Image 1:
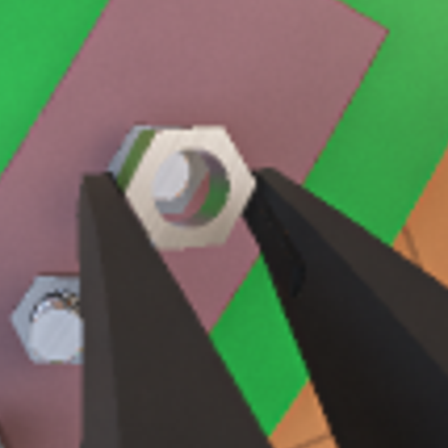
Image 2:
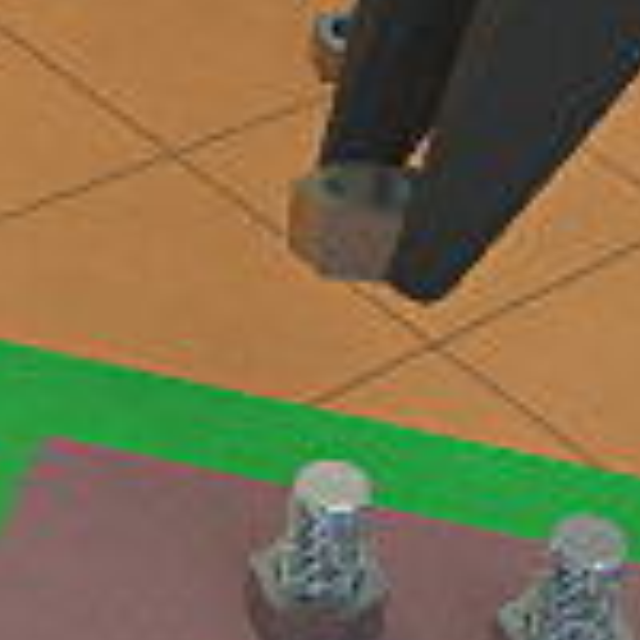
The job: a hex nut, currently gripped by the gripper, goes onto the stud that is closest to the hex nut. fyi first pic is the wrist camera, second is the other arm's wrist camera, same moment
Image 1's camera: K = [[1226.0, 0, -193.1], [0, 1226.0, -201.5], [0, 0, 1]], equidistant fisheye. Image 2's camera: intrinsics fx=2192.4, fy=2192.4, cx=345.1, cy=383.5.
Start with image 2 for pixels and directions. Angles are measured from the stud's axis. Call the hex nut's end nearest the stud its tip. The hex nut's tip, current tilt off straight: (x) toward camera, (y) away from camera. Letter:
x
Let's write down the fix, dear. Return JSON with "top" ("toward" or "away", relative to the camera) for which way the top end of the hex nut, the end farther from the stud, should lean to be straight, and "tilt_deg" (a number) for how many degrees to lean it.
{"top": "toward", "tilt_deg": 13}
